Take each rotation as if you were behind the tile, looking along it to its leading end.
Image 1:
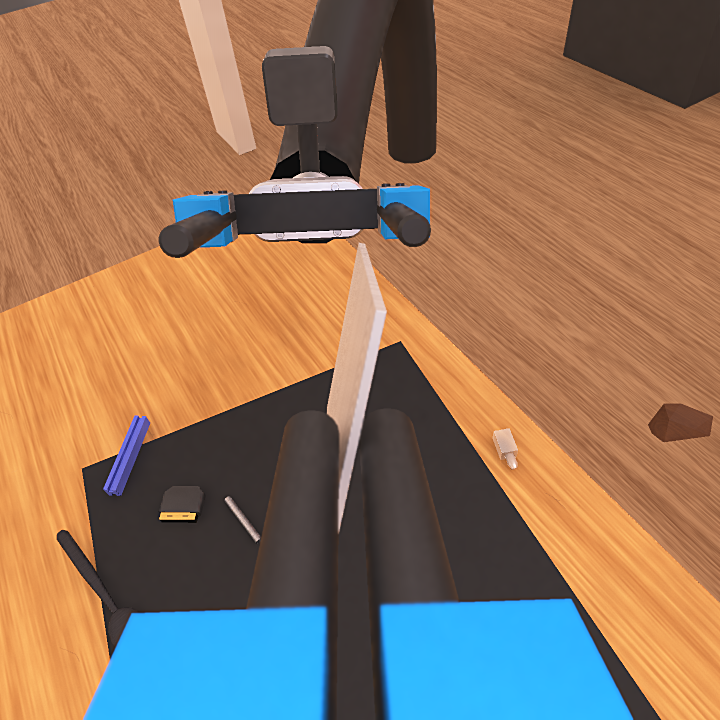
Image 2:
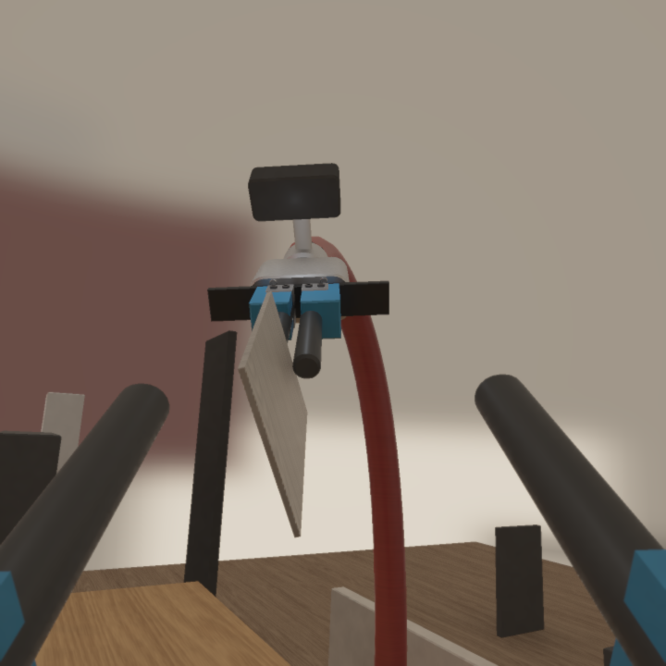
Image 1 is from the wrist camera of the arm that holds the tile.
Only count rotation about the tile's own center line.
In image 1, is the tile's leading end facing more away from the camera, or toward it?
away
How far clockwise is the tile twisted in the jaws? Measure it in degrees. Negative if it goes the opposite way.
12
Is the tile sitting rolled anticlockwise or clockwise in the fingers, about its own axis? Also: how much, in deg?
12 degrees clockwise
